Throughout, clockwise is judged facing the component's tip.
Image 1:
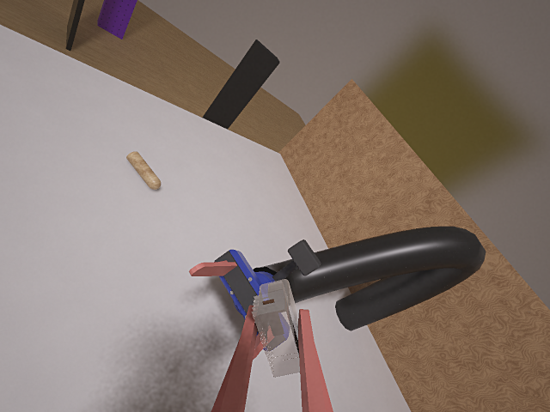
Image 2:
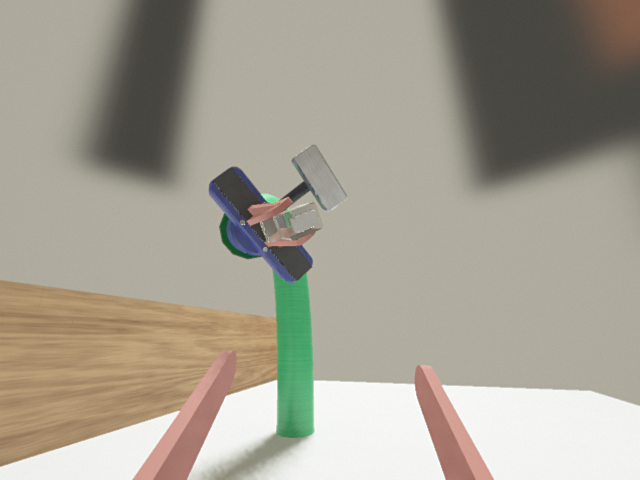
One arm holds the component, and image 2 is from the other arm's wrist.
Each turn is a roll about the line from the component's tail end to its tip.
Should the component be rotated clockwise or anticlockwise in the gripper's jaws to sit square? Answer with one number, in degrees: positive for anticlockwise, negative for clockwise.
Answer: 18
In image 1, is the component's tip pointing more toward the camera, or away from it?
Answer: away
